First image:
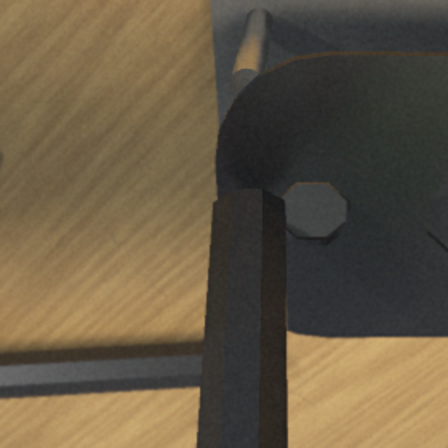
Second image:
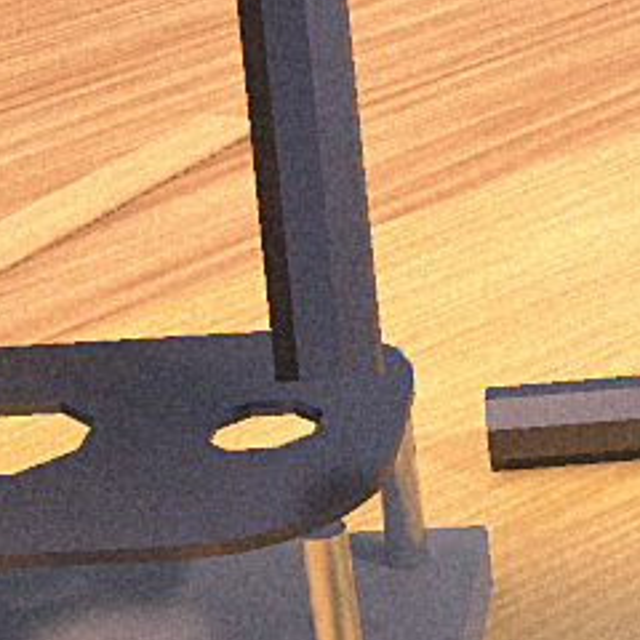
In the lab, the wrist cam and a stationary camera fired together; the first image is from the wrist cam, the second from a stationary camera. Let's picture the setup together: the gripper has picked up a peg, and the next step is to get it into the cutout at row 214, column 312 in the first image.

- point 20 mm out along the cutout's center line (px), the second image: (236, 248)
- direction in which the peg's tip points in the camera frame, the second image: [0.10, 0.99, 0.05]
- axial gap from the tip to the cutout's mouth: 7.5 mm
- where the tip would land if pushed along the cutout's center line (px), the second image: (339, 443)
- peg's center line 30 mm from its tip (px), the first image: (244, 406)
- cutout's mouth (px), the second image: (262, 423)
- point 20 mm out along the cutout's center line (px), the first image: (311, 296)
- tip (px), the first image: (250, 209)
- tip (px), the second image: (330, 377)
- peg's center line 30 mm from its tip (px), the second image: (301, 86)
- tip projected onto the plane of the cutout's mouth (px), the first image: (253, 183)

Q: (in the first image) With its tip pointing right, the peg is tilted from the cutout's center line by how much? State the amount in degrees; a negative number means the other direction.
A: -4

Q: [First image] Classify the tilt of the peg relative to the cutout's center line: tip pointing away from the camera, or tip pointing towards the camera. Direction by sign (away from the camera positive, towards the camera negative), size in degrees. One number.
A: -20

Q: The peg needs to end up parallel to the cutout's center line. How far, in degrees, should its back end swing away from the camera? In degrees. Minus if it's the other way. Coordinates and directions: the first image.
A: -20

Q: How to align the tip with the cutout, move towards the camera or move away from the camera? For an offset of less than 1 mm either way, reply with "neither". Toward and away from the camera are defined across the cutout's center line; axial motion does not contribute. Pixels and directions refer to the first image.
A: away

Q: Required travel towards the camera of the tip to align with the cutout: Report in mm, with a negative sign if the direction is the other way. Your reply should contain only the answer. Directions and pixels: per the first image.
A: -5.5
